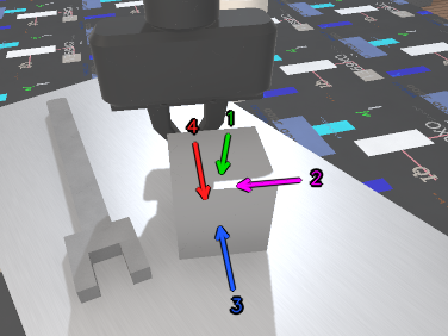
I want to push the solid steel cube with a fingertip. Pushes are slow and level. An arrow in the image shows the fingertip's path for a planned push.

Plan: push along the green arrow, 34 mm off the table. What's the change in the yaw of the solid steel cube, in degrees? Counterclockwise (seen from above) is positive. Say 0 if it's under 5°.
0
